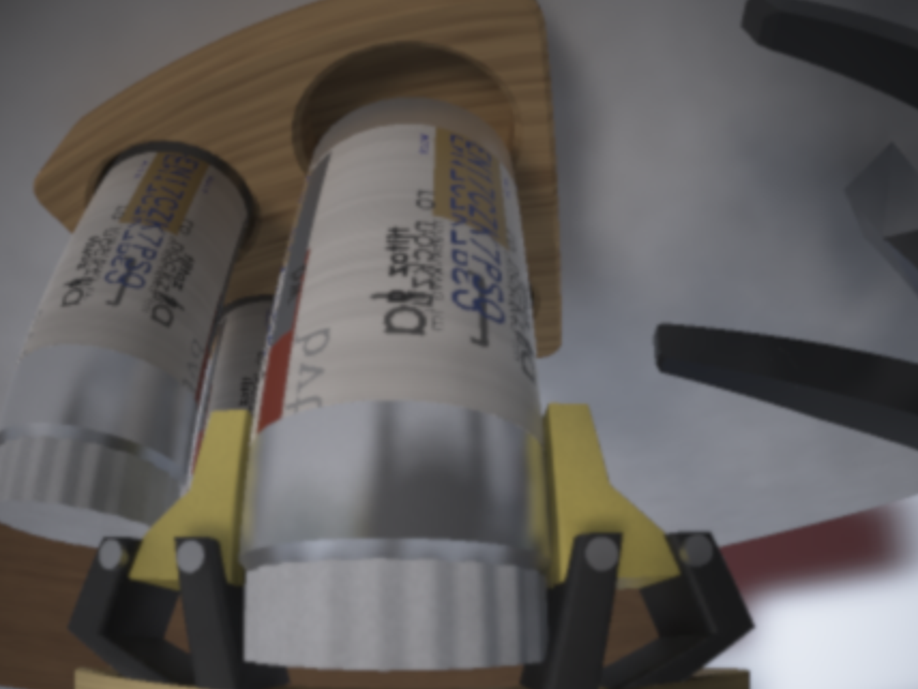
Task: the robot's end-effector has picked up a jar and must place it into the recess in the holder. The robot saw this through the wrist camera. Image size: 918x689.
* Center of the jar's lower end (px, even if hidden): (411, 176)
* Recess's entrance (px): (406, 141)
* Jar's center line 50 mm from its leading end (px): (401, 344)
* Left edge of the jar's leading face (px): (320, 174)
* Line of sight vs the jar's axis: 37°
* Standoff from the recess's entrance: 0.87 cm
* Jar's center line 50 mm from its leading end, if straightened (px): (401, 344)
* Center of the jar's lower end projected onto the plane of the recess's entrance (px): (413, 157)
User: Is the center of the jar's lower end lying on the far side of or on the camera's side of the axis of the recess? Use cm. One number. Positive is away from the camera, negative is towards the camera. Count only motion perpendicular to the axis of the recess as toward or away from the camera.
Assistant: 0.49
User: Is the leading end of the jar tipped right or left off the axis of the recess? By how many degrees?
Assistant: 0°
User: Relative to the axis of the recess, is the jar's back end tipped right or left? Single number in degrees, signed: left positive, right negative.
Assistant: 0
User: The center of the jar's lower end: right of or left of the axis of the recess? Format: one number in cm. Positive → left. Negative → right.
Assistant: -0.20
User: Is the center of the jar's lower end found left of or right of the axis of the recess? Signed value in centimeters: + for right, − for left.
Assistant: 0.20
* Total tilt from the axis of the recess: 0°
